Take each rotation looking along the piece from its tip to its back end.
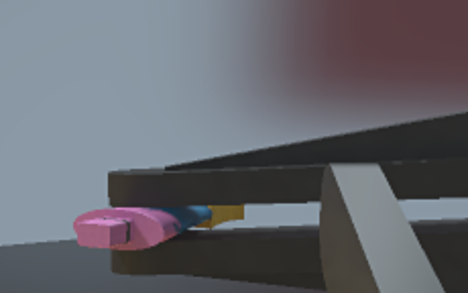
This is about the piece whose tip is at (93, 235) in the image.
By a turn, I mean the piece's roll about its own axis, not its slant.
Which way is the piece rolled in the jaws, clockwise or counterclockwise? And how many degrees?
Clockwise, 4.4 degrees
